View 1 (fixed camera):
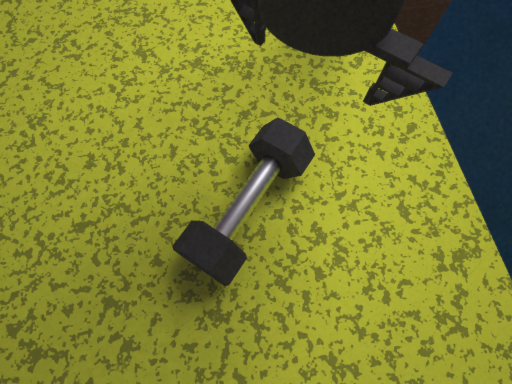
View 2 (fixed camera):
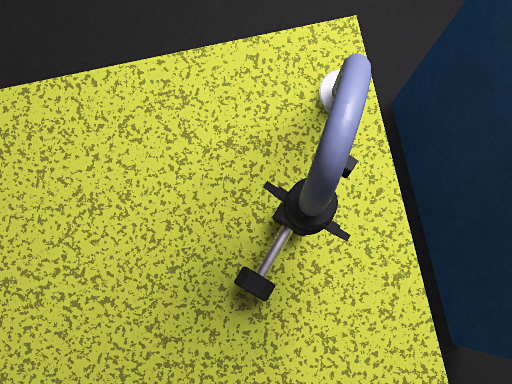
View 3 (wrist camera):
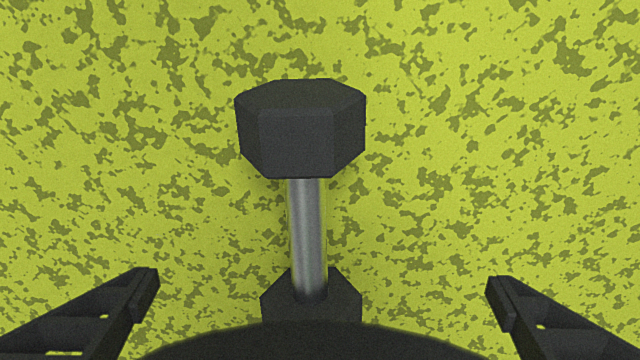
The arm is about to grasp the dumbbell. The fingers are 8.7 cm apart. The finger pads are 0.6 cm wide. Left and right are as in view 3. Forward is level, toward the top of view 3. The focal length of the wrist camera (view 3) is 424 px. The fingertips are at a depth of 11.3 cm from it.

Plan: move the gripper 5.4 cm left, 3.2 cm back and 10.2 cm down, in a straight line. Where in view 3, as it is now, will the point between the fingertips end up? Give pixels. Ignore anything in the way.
(220, 194)

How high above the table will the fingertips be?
5.6 cm

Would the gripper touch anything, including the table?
No
